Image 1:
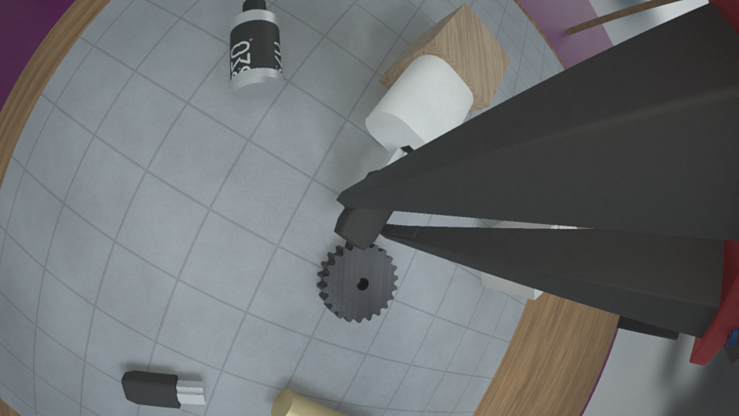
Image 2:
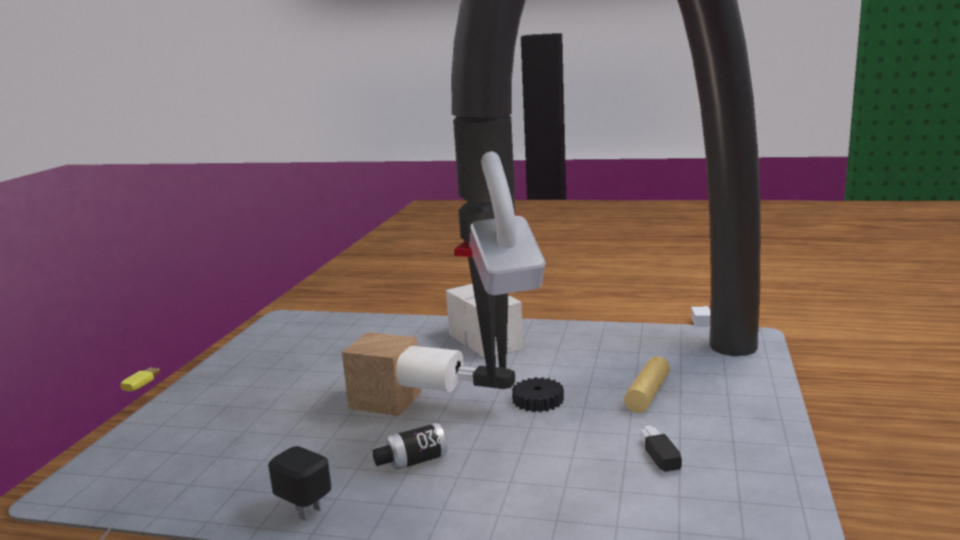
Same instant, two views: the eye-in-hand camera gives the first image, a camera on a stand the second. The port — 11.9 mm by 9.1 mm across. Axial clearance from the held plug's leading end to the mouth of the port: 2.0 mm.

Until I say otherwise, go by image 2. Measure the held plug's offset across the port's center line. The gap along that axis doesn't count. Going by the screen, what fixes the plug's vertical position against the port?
Bring it higher

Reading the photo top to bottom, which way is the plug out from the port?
Toward the bottom
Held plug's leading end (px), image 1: (403, 157)
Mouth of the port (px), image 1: (413, 155)
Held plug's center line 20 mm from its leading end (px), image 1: (381, 190)
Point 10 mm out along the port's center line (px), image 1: (403, 171)
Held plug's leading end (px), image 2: (459, 373)
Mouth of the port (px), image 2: (458, 367)
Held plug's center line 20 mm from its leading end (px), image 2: (481, 376)
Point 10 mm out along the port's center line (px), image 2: (469, 368)
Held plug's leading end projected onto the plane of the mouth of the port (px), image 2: (457, 373)
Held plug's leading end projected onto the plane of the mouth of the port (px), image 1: (405, 154)

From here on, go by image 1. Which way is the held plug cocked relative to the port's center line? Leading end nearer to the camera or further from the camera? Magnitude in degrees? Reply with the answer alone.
0°
